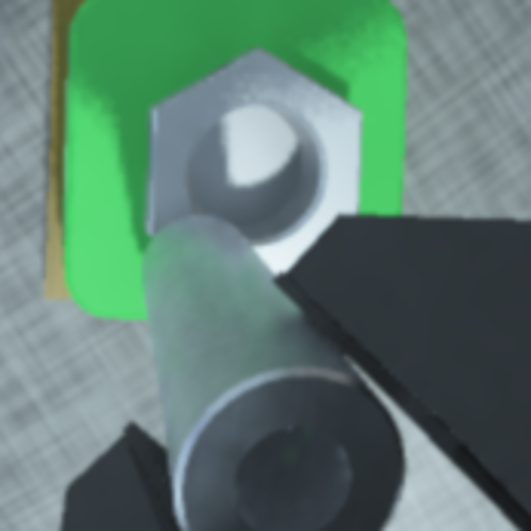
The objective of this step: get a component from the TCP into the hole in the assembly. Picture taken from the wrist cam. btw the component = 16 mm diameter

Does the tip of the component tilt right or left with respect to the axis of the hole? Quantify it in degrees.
Right, 3 degrees
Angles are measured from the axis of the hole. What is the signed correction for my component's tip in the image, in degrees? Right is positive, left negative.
-3°
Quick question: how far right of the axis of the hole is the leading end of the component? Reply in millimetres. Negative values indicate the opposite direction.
-8.7
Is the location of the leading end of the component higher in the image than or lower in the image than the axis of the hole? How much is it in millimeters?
Lower, 13.3 mm
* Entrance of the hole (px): (257, 173)
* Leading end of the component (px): (197, 272)
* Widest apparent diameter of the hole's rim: 135 px
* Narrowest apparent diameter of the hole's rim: 128 px
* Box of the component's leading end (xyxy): [141, 215, 254, 328]
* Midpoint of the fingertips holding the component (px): (248, 393)
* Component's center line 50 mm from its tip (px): (235, 353)
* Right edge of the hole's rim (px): (322, 172)
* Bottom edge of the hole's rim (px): (256, 240)
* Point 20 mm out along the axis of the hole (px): (285, 187)
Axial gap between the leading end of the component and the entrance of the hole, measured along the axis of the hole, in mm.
Hard to tell from nearly end-on: about 0 to 10 mm. A side view would settle it.
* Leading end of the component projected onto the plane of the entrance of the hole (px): (195, 268)
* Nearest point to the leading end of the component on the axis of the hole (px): (261, 175)
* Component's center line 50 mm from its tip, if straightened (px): (258, 358)
